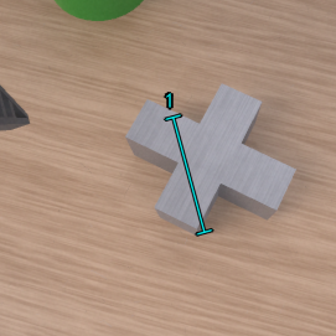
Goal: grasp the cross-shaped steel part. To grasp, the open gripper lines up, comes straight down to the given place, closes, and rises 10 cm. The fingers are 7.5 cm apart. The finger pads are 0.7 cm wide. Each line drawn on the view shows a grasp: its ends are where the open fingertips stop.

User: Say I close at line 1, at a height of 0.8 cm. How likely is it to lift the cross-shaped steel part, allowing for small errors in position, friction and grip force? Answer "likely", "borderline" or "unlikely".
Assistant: likely
